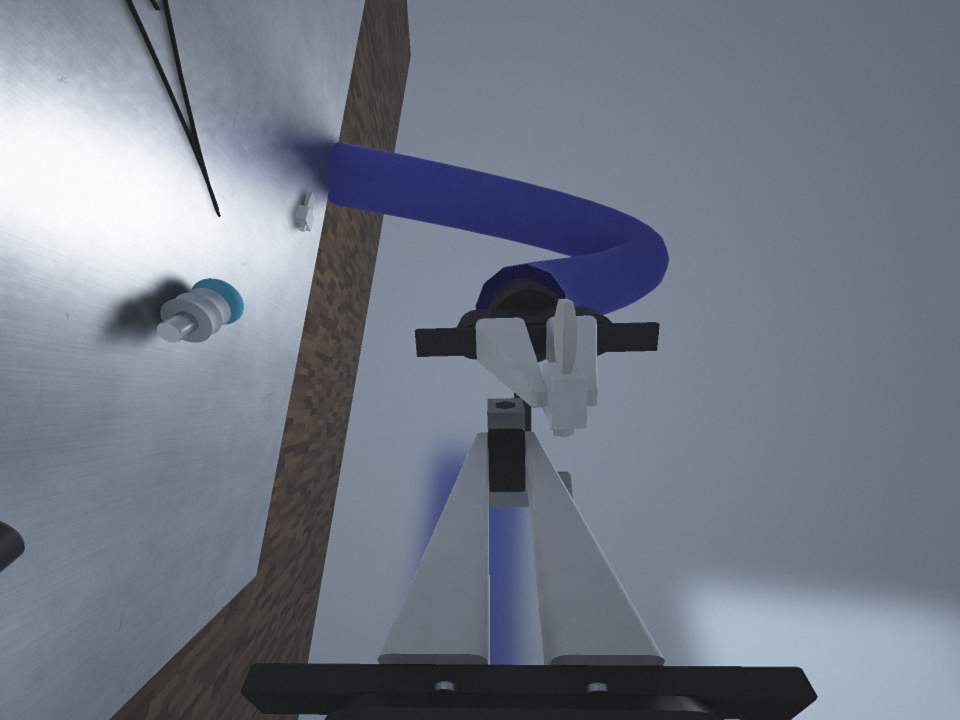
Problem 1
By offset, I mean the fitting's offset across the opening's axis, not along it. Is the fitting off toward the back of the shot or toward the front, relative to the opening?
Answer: Toward the front
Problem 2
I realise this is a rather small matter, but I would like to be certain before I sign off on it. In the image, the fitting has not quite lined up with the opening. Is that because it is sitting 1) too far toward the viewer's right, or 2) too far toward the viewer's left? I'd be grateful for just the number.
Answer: 1
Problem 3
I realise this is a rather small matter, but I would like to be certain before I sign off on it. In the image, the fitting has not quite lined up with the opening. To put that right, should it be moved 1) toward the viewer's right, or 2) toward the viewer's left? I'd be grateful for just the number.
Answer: 2
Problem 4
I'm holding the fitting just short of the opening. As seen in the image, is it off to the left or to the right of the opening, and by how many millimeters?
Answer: To the right, 21 mm
